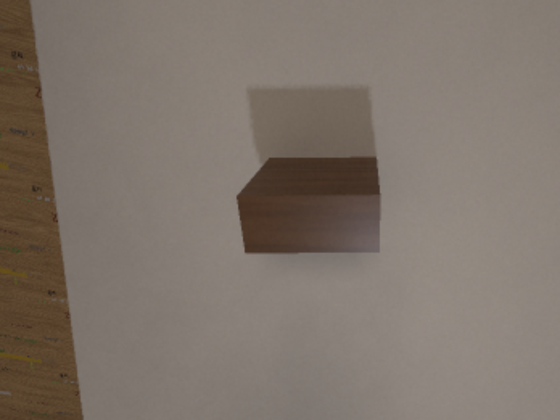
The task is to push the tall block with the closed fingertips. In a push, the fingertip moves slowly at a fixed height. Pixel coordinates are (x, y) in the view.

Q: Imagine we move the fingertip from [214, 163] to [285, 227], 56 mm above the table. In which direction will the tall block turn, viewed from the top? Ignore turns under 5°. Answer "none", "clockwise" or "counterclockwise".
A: counterclockwise
